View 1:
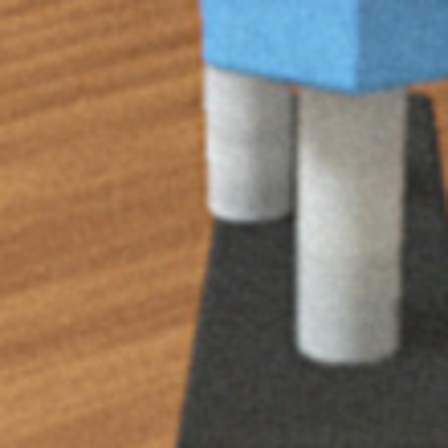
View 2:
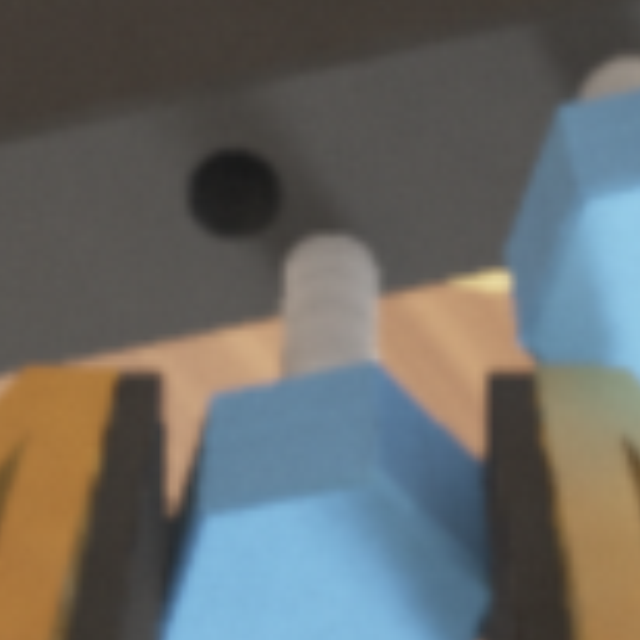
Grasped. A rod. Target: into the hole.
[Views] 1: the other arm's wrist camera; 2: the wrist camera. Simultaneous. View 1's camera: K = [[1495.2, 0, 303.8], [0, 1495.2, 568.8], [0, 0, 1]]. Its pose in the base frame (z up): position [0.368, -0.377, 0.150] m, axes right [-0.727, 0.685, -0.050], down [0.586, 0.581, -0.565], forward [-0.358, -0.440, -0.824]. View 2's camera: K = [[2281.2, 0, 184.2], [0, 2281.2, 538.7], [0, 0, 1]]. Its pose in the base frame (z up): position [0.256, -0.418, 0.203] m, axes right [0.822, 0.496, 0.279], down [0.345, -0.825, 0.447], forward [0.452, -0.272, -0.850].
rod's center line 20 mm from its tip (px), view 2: (327,429)
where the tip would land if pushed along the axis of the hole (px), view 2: (330,275)
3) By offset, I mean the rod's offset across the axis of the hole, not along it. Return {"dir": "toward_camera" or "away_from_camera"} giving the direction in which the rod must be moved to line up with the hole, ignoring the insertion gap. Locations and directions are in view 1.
{"dir": "away_from_camera"}
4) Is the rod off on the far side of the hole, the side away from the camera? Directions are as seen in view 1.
No
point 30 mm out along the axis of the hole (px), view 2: (206,428)
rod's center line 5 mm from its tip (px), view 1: (249,131)
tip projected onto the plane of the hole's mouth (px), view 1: (251,207)
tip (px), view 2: (330,276)
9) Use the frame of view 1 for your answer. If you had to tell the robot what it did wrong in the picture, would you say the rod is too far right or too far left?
I'd say it's too far left.
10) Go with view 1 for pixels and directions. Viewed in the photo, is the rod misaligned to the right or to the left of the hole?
Left
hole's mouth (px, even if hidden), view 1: (346,182)
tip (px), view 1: (251,204)
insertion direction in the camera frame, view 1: [0.00, 0.81, 0.58]
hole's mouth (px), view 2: (233,194)
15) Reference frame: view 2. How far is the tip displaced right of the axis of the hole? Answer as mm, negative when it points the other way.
+6
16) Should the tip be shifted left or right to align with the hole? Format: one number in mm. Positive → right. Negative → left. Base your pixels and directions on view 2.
-6
